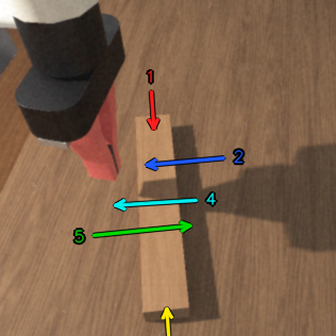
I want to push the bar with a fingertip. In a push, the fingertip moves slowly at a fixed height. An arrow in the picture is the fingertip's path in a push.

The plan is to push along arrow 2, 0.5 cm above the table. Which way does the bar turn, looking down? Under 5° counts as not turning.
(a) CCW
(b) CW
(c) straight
a
